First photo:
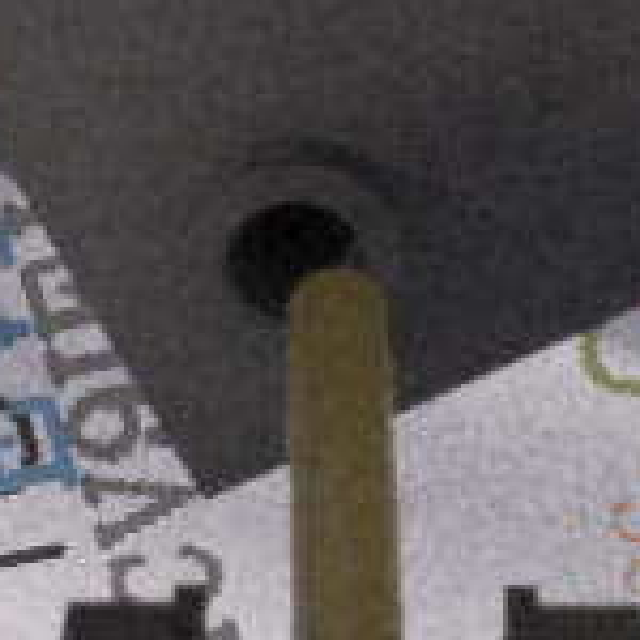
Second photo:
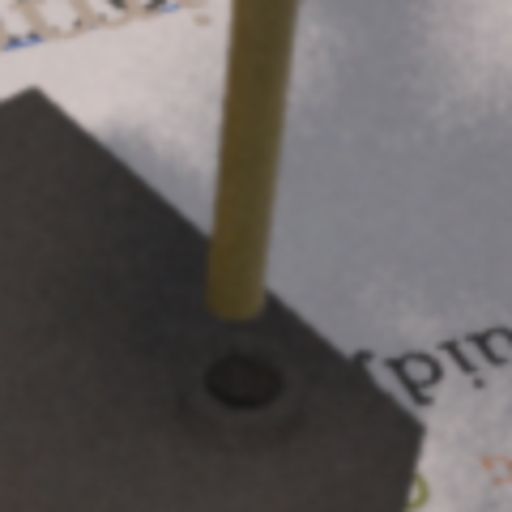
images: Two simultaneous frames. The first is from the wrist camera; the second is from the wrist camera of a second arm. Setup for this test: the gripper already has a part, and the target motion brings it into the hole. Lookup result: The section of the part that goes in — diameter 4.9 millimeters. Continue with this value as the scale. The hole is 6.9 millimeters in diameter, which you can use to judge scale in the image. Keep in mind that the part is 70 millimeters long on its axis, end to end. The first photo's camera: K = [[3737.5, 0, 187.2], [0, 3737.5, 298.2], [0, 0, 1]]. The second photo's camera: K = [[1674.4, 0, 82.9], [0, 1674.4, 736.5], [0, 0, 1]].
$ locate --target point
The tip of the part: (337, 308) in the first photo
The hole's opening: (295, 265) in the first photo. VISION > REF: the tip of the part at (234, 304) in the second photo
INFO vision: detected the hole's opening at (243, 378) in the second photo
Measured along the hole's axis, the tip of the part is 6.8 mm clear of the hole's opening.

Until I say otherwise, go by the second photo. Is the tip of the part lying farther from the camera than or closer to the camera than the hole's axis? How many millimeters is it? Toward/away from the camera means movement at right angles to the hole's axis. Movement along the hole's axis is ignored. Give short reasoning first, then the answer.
The second photo: tip at (234, 304), hole at (243, 378)
The first photo: tip at (337, 308), hole at (295, 265)
Let g be the gap along the axis, d the offset away from the second photo's camera, and s the offset to the right in the second photo
s ≈ -1.5 mm
In the second photo it looks 6.0 mm out along the axis: 0.71 g + 0.7 d = 6.0
In the first photo it looks 2.0 mm across the axis (right is positive): 0.96 d - 0.29 s = 2.0
Solving: g = 6.8 mm, d = 1.6 mm
Answer: 1.6 mm farther
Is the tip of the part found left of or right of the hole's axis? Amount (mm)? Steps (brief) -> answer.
Tip at (234, 304), hole at (243, 378)
Gap along the axis ≈ 6.8 mm
Pushed straight in, it lands at (228, 363)
Its miss has a component of 16.9 px left
Scale that way ≈ 11.33 px/mm
Offset = 16.9 / 11.33 = 1.5 mm
Answer: 1.5 mm left
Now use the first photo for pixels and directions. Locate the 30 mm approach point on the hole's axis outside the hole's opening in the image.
(299, 561)
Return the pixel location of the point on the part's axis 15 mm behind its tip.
(342, 453)
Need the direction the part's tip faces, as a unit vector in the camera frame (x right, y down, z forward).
[0.02, -0.45, 0.90]
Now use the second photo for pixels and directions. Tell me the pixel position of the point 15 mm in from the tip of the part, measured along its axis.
(249, 157)
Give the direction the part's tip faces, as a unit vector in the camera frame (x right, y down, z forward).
[0.00, 0.55, 0.84]
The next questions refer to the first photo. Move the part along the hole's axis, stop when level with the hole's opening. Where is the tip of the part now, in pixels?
(335, 249)
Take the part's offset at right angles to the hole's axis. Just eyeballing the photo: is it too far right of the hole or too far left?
It's too far right.
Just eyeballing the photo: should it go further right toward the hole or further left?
It should go further left.
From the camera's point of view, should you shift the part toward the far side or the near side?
The far side
